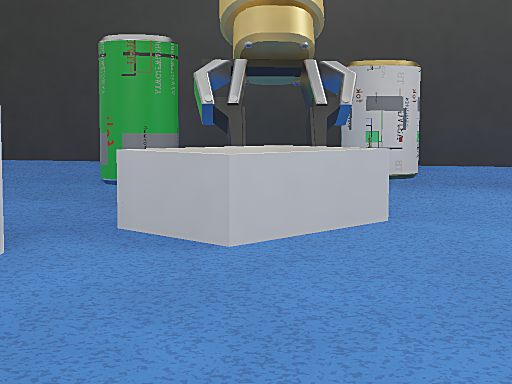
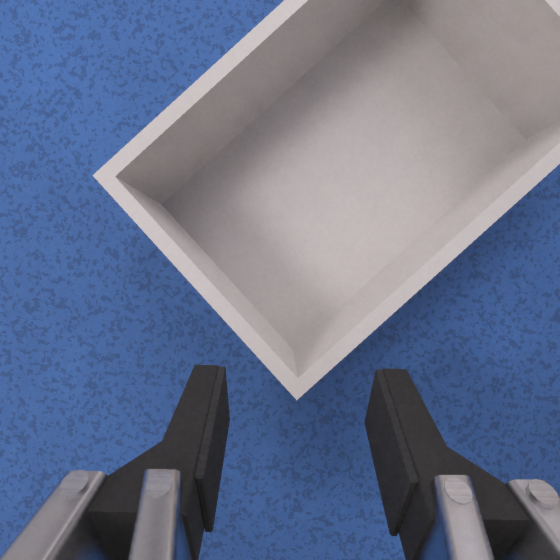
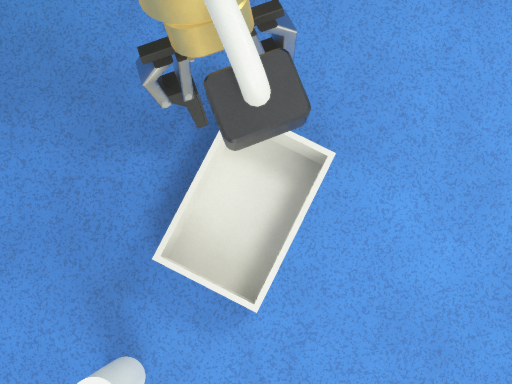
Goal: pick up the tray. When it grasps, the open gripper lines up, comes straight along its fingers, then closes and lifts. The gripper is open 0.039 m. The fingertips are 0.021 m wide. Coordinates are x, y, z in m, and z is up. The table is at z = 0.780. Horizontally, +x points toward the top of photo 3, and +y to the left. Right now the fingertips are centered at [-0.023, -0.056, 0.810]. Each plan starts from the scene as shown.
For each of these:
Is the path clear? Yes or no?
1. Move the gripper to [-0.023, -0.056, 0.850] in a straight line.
Yes
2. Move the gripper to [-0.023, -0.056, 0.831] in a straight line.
Yes
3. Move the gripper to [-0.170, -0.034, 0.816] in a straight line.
No
